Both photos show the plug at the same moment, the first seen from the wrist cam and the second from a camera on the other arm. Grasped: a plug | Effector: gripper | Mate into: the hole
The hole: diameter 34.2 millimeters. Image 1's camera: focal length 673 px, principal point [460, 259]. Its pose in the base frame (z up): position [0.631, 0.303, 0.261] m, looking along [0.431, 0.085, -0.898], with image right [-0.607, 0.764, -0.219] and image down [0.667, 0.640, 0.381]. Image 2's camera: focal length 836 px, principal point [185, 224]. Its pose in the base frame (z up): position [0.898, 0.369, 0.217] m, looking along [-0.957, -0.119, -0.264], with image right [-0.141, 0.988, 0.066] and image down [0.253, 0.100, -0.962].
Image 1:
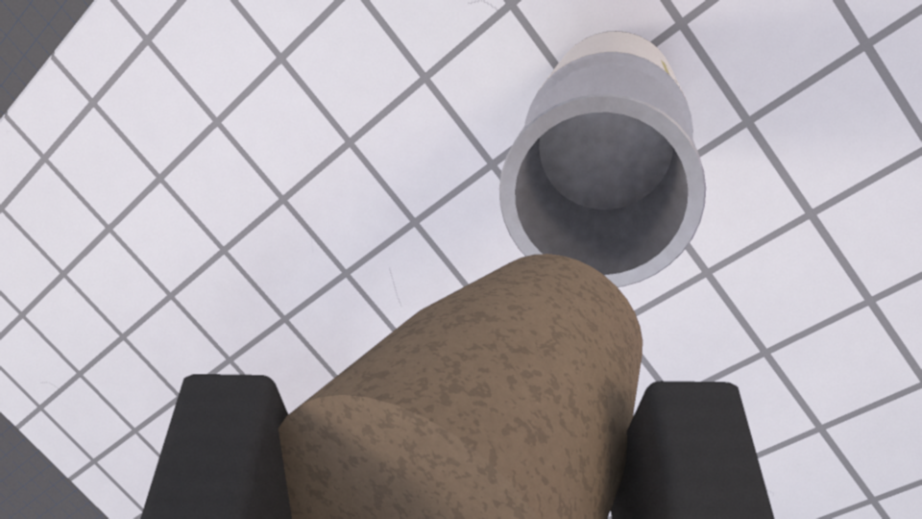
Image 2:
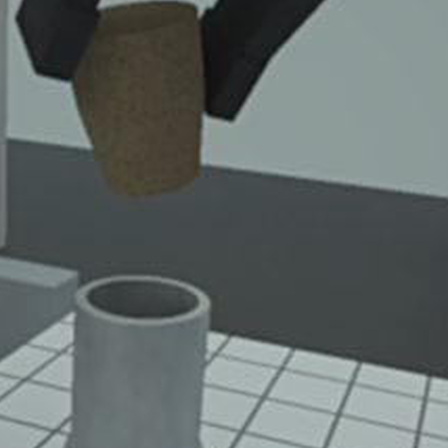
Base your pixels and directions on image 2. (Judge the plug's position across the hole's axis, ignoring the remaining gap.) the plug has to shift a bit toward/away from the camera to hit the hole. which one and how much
away, 10.3 mm
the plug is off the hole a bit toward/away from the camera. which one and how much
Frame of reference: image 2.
toward, 10.3 mm
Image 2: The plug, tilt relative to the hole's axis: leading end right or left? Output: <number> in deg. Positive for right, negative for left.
+11
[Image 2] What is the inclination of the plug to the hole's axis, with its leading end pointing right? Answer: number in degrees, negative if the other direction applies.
+11
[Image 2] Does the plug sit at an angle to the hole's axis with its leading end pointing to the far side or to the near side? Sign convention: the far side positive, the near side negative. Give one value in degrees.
+11
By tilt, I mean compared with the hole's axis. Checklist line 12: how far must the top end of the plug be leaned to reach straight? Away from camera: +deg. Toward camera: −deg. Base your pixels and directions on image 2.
11°
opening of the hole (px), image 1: [598, 197]
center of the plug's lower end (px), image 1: [558, 331]
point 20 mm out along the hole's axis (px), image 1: [594, 231]
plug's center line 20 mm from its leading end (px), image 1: [503, 406]
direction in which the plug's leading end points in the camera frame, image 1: [0.47, -0.41, 0.78]
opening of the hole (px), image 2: [142, 298]
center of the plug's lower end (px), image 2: [153, 175]
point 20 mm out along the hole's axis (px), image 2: [146, 234]
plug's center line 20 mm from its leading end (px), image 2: [142, 107]
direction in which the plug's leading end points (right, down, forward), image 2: [0.13, 0.88, 0.45]
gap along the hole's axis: 40.0 mm
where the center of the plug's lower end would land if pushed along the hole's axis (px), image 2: [145, 310]
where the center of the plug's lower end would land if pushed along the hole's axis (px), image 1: [575, 239]
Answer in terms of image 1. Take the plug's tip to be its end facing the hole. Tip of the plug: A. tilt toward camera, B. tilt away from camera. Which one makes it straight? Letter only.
B
